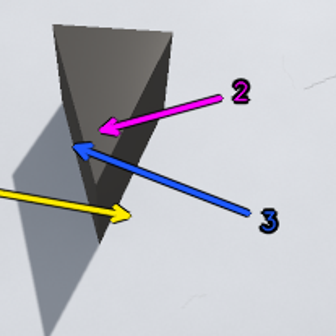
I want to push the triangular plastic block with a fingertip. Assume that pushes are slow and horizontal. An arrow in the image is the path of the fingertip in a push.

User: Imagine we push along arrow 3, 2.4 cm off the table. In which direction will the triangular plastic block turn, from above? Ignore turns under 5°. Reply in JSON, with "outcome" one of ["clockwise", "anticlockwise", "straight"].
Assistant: {"outcome": "clockwise"}

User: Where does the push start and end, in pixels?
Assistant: From (247, 213) to (76, 146)
